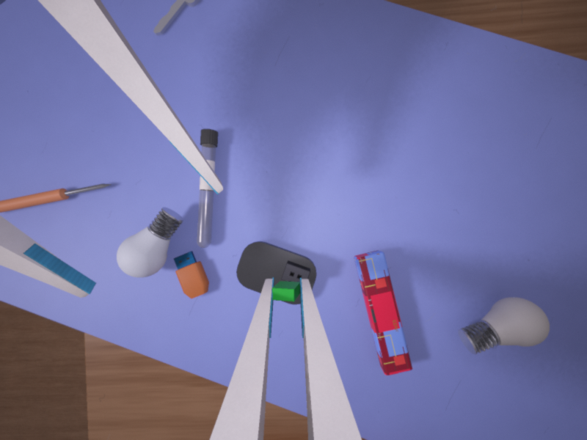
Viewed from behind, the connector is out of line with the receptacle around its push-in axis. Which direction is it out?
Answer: Counterclockwise
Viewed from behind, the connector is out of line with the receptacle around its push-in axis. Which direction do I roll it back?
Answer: Clockwise
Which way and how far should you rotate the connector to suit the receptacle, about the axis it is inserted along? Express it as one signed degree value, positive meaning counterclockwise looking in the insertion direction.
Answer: -19°
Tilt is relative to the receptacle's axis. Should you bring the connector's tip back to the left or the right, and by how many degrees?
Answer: The left, 9°
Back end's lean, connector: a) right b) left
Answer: b
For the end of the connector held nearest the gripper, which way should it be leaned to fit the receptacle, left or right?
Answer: right
